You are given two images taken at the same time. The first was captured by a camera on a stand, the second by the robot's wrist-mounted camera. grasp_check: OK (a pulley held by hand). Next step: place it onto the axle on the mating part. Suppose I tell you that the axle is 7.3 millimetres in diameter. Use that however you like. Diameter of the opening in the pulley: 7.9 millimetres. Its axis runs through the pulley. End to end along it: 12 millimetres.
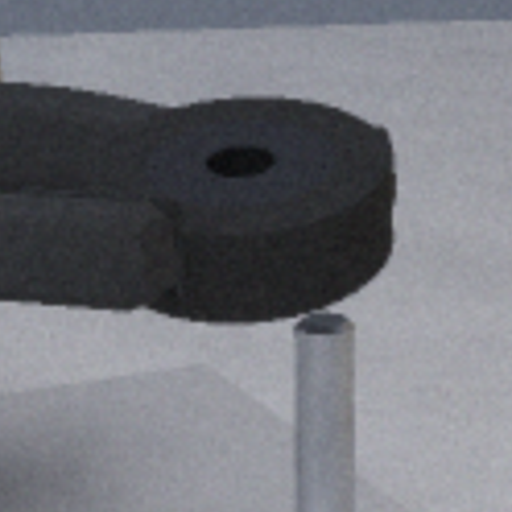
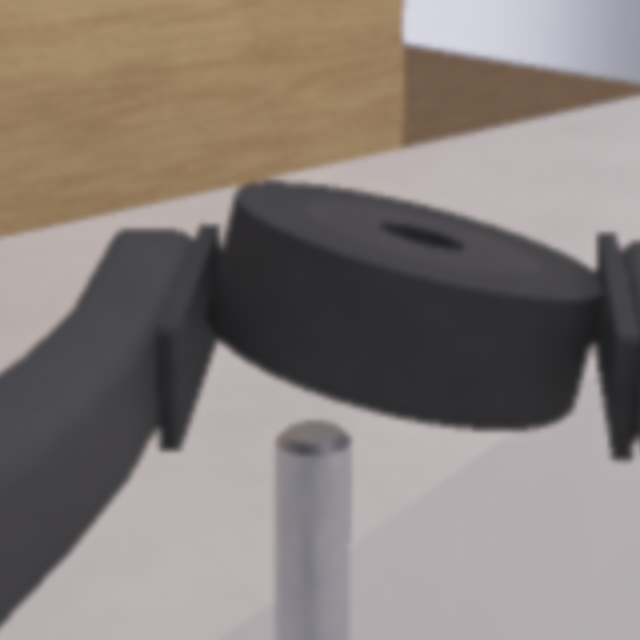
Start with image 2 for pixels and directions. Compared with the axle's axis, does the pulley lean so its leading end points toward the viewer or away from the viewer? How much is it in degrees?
Toward, 5 degrees
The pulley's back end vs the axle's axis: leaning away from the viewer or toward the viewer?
Away
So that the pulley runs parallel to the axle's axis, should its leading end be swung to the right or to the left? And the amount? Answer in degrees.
Right, 14 degrees
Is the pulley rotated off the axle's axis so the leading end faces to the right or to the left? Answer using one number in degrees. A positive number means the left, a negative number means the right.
+14
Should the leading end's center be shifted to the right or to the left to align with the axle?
Left
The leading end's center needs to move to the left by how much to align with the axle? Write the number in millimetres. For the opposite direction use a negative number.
+6.9
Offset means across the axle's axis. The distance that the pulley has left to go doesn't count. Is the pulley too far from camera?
No
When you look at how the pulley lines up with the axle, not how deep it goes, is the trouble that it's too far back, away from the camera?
No
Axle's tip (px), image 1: (324, 319)
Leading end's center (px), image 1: (248, 251)
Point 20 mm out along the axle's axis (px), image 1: (324, 156)
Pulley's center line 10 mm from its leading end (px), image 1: (241, 176)
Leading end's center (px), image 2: (389, 362)
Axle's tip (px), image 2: (313, 431)
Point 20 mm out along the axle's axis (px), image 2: (315, 226)
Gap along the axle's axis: 9.2 mm
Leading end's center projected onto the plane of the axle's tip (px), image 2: (388, 458)
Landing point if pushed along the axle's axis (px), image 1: (249, 326)
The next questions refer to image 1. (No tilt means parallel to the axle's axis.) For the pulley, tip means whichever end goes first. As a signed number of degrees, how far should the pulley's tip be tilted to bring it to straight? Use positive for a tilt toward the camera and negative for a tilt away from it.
+14°
